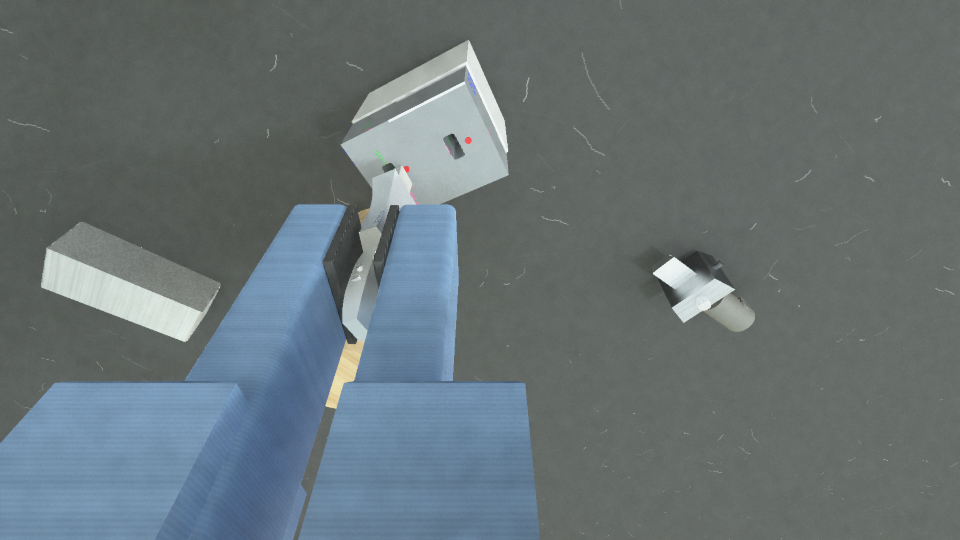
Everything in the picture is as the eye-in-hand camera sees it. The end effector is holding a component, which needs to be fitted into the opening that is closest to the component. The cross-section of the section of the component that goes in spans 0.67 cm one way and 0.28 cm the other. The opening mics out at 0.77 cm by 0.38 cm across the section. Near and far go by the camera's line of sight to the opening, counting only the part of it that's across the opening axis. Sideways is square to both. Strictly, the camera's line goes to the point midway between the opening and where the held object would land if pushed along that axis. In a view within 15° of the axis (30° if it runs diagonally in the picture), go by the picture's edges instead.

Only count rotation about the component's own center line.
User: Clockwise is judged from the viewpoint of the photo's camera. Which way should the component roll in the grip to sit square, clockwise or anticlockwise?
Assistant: Clockwise

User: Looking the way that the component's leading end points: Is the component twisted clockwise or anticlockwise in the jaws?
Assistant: Anticlockwise
